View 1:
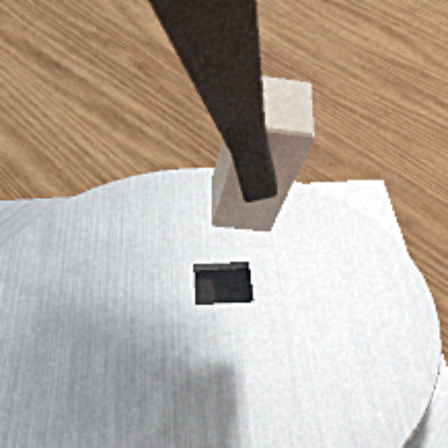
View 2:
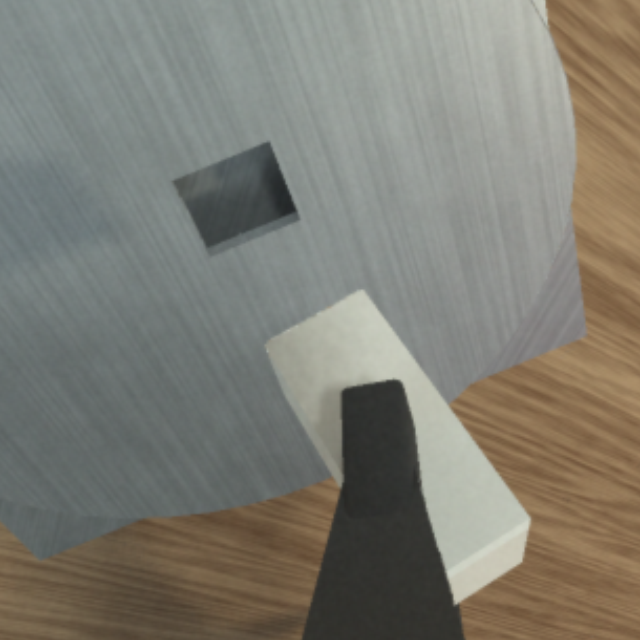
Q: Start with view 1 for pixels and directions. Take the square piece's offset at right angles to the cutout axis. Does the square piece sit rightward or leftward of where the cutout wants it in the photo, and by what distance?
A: Rightward, 4.6 mm
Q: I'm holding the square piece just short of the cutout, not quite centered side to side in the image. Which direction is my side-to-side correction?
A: Leftward.
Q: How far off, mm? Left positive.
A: -4.6 mm
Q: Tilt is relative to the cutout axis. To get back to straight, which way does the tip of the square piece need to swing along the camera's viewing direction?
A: Toward the camera
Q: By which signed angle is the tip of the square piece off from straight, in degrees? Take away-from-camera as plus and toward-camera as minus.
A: +15.0°
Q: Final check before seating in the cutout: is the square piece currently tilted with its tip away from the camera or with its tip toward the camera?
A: It is tilted with its tip 15.0° away from the camera.
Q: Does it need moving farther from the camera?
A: Yes.
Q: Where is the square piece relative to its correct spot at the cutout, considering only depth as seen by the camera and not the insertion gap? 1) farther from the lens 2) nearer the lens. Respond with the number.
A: 2
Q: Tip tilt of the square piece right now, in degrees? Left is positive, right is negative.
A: +11.6°
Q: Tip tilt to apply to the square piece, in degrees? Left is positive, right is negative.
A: -11.6°
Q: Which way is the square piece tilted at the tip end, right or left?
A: Left
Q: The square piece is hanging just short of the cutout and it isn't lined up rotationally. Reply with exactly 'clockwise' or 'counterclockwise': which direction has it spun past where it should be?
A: clockwise
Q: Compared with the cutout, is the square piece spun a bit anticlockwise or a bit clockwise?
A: clockwise
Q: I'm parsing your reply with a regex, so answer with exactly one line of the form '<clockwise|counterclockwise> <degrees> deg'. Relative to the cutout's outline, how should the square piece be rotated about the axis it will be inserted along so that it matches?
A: counterclockwise 2.7 deg
